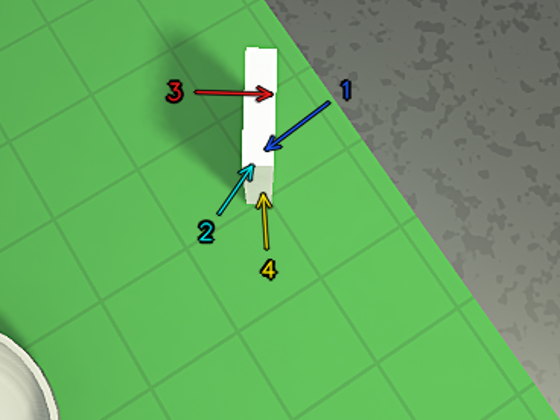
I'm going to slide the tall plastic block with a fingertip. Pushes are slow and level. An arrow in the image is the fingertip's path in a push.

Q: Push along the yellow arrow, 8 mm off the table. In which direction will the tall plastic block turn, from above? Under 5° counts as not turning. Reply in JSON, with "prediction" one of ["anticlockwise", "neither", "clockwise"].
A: {"prediction": "neither"}
